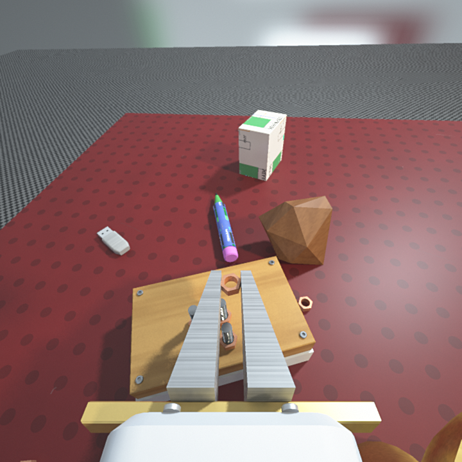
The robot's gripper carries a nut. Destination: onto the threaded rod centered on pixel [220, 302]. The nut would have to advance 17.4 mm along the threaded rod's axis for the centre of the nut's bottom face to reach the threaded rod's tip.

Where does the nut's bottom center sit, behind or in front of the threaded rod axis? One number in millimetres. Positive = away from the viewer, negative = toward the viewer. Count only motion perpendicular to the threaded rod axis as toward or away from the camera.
-1
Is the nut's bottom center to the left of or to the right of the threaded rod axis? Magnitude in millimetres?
right, 7 mm
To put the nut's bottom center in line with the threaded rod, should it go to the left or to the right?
left
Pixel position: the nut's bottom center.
(231, 287)
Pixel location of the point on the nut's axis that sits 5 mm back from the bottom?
(230, 281)
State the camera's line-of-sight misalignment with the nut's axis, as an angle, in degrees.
30°
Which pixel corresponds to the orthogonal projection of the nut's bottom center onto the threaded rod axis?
(218, 287)
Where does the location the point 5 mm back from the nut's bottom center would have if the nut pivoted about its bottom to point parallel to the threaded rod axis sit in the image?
(230, 281)
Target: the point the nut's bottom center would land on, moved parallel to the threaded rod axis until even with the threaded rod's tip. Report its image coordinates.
(232, 302)
